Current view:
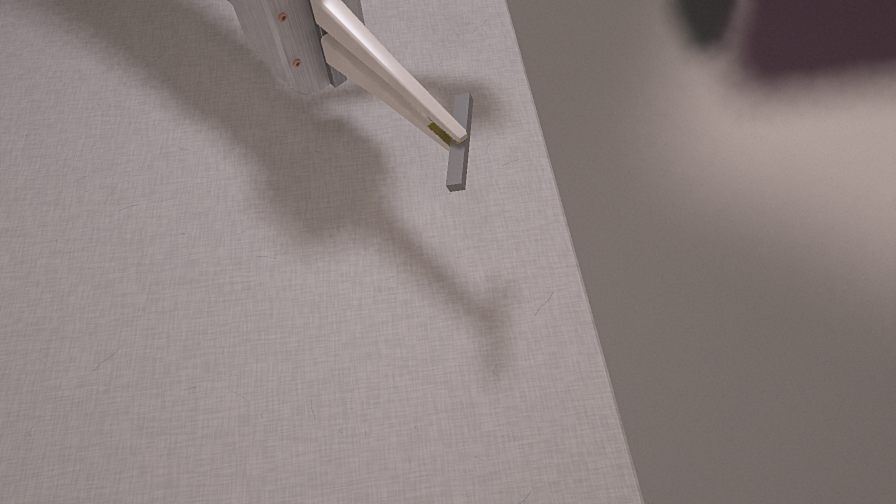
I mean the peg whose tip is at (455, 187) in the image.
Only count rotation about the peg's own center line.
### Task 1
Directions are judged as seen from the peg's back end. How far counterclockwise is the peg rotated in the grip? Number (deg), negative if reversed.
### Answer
-18.5
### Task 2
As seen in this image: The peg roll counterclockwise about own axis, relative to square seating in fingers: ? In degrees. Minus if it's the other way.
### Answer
+18.5
